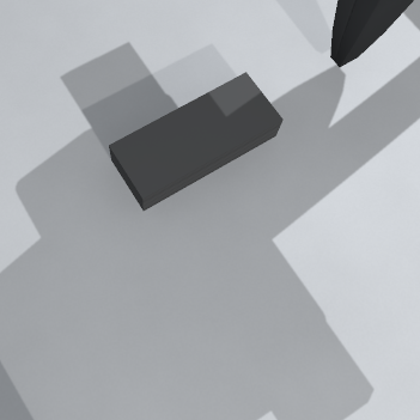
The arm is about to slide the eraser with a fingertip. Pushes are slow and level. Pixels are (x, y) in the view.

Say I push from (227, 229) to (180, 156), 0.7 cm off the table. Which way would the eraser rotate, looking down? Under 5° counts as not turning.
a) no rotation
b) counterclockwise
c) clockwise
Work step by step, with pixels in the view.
In the view, it goes mostly up.
The center of mass is at (195, 140).
The push's line passes left of the center of mass.
Pushing up, left of the center of mass, turns it clockwise.
Answer: c
